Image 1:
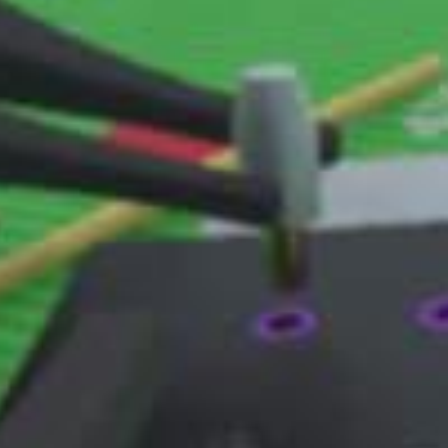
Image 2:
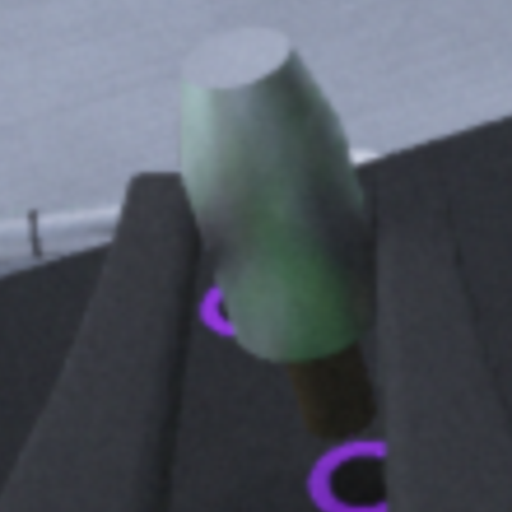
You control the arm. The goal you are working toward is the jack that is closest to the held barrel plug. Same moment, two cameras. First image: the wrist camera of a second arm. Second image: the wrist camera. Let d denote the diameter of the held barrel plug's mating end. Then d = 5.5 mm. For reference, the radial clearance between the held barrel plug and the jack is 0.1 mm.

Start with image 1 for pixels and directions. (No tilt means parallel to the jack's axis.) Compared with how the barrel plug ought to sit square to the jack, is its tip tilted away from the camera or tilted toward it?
Toward it

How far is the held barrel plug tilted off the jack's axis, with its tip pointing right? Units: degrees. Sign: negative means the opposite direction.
-5

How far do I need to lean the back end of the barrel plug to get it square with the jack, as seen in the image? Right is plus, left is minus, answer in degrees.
-5°

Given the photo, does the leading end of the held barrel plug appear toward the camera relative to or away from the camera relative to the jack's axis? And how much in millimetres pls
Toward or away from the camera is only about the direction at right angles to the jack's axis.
0 mm

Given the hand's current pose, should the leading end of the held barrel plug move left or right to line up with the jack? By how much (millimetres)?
Left, 2 mm

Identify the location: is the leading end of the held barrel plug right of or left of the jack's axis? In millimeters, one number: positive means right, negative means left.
+2

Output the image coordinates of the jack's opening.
(284, 323)

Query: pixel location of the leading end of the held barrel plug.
(290, 289)

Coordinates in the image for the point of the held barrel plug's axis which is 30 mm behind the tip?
(270, 85)

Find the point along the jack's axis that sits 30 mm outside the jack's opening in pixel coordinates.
(247, 132)

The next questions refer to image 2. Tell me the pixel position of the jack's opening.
(364, 481)

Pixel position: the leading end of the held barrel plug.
(342, 421)

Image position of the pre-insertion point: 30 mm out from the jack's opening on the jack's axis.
(331, 150)

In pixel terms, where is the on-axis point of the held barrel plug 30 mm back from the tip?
(242, 82)

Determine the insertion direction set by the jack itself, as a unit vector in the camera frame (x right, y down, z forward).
[0.09, 0.82, 0.57]

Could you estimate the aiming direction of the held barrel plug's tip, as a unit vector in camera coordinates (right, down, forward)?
[0.22, 0.80, 0.56]

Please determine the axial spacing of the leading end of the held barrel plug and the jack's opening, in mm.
5 mm

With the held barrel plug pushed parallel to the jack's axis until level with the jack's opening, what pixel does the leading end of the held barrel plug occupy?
(348, 471)

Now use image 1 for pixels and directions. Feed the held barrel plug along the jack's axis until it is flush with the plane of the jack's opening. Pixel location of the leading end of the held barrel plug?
(296, 320)

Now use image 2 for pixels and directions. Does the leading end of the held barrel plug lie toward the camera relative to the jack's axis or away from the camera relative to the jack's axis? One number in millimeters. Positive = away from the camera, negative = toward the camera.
+1

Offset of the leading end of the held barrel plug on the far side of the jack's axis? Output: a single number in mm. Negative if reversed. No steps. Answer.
+1
